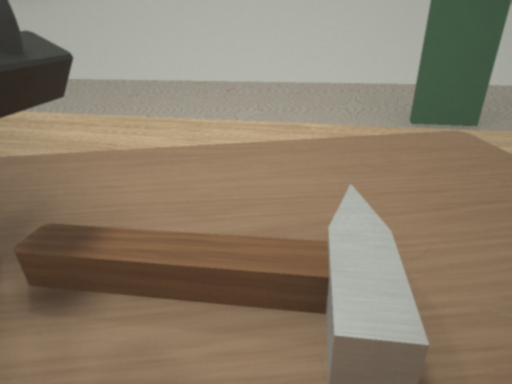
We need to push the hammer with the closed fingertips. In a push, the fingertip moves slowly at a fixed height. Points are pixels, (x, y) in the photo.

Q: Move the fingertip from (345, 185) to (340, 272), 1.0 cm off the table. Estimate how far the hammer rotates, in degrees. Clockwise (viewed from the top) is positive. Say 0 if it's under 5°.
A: 0
